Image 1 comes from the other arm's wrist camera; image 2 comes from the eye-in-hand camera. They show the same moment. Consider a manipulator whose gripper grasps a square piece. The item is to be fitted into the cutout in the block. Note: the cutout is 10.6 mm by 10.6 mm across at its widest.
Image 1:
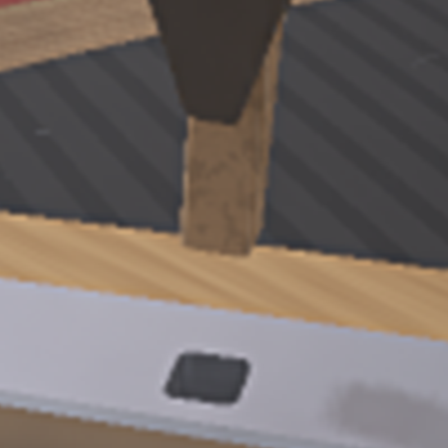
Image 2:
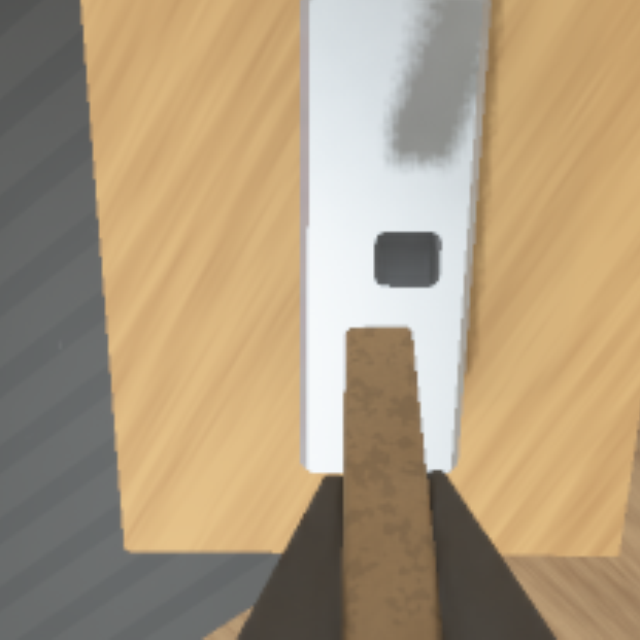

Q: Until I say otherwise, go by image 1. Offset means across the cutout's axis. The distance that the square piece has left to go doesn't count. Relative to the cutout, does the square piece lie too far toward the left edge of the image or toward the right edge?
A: It lies too far toward the right edge.

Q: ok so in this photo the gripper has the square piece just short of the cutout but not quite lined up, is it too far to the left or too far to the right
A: too far to the right

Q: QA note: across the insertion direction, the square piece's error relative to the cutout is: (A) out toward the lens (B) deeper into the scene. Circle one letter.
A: B

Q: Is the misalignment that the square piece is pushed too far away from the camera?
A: Yes

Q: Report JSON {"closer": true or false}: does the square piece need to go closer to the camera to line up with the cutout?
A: {"closer": true}

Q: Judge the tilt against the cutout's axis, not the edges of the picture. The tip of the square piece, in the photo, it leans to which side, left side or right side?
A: left
